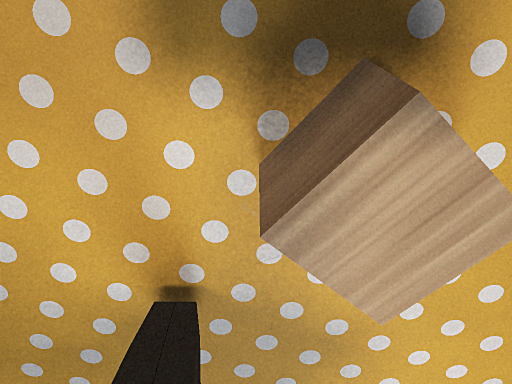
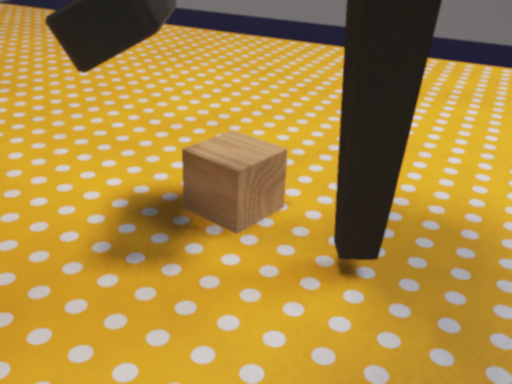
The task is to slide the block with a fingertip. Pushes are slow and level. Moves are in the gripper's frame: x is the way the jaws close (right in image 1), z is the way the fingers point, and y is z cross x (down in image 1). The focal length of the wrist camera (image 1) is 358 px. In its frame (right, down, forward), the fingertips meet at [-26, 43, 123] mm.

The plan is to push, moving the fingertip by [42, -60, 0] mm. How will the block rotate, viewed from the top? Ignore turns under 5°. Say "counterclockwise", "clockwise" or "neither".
clockwise
